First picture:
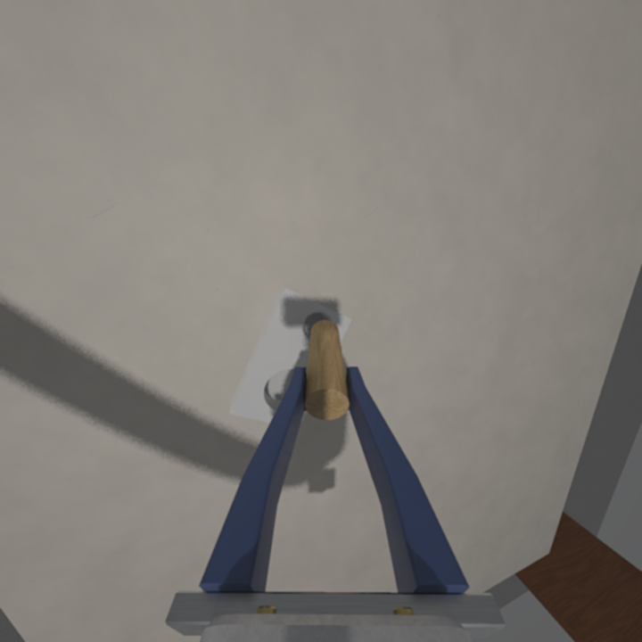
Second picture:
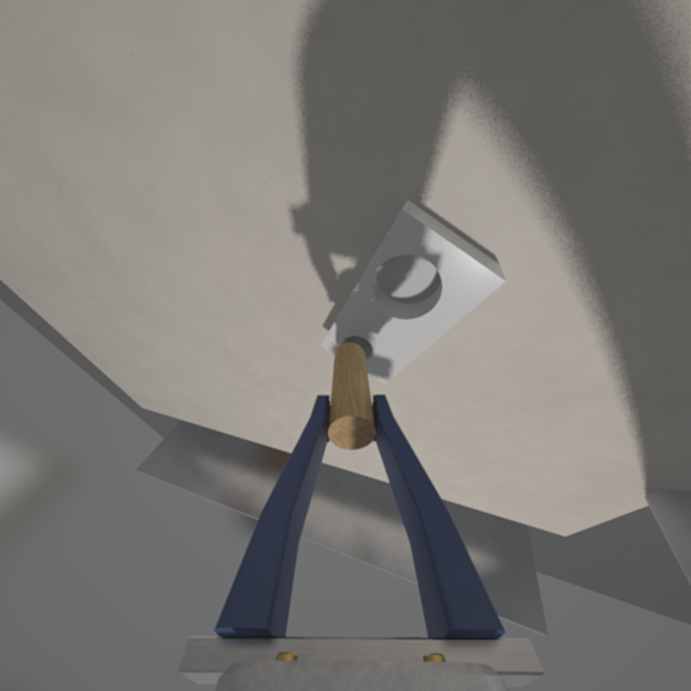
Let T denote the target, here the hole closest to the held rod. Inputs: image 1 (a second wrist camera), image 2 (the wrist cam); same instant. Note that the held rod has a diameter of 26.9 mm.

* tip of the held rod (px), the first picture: (324, 332)
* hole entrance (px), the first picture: (317, 327)
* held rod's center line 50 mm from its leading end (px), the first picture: (325, 365)
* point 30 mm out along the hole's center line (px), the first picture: (327, 334)
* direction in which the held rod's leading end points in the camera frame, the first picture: [0.01, -0.49, 0.87]
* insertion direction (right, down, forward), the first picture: [-0.29, -0.24, 0.92]
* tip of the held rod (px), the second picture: (349, 356)
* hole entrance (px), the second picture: (356, 349)
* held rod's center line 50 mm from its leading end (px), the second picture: (350, 391)
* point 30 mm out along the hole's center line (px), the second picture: (347, 372)
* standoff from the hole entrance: 12.9 mm
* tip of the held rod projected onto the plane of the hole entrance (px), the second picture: (353, 346)
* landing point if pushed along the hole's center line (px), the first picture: (320, 329)
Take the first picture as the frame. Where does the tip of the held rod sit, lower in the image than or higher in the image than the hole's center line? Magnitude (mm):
lower, 2.5 mm
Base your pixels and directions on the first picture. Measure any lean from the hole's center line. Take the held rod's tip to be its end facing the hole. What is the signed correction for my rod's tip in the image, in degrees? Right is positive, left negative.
-17°
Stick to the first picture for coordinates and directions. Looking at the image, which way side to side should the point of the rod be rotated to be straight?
Left
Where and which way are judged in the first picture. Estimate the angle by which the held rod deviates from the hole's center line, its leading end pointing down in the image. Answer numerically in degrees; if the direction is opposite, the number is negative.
-15
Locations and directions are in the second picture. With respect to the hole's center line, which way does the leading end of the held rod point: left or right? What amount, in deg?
left, 12 degrees
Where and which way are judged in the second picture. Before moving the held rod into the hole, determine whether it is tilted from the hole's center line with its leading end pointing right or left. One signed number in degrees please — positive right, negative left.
-12
